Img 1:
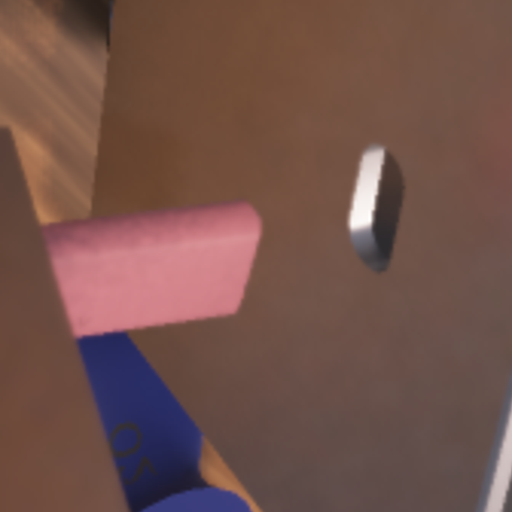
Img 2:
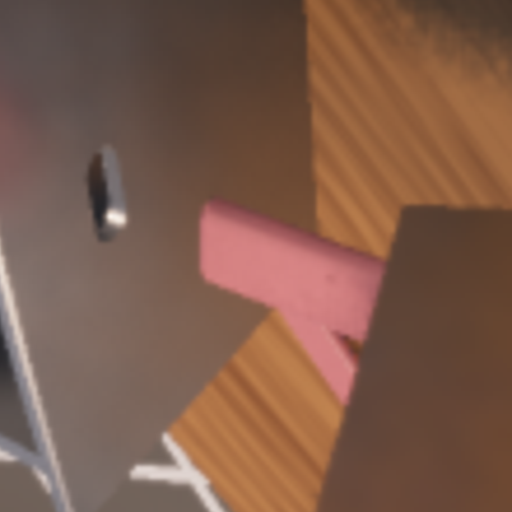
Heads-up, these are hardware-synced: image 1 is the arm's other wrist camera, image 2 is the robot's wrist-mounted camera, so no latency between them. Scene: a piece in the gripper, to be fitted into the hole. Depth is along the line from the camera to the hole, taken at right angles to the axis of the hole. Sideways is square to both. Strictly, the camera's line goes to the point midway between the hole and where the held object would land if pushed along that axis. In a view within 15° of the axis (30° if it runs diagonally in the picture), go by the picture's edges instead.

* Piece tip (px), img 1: (243, 256)
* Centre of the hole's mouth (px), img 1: (376, 208)
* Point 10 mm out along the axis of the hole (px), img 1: (253, 243)
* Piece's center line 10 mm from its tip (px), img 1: (107, 274)
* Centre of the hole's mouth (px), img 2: (106, 195)
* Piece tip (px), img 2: (206, 236)
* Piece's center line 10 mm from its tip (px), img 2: (314, 278)
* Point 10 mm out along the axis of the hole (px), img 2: (199, 232)
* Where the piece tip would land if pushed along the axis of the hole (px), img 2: (103, 195)
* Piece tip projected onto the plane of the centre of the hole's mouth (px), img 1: (379, 216)

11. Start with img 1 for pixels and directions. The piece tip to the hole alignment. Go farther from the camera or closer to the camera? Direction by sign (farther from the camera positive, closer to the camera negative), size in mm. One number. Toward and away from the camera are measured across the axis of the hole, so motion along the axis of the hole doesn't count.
0

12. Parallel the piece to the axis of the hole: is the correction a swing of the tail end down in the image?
Yes

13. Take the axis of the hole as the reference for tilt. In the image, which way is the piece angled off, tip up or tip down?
Tip down

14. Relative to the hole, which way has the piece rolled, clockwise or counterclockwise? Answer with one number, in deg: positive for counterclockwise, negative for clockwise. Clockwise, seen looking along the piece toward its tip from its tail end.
-1.6
